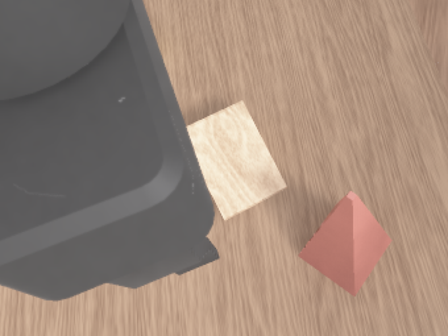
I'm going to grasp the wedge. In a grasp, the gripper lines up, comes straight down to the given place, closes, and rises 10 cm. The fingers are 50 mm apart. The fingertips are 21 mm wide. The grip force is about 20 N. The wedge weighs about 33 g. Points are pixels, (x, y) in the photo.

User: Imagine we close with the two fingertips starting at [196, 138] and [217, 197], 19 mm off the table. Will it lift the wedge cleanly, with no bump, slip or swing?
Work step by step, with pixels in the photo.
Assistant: Way in: a finger hits the wedge at [204, 121].
Answer: No.
